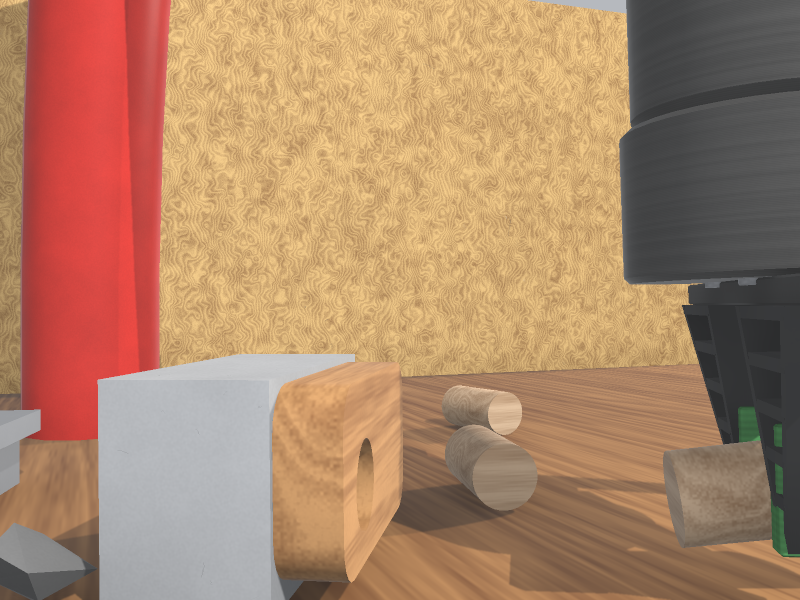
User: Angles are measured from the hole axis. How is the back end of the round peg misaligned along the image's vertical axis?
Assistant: Tilted up
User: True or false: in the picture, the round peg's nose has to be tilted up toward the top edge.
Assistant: True
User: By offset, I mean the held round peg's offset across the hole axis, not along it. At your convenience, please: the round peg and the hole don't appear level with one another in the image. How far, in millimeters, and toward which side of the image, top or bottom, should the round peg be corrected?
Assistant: Toward the top, 2 mm
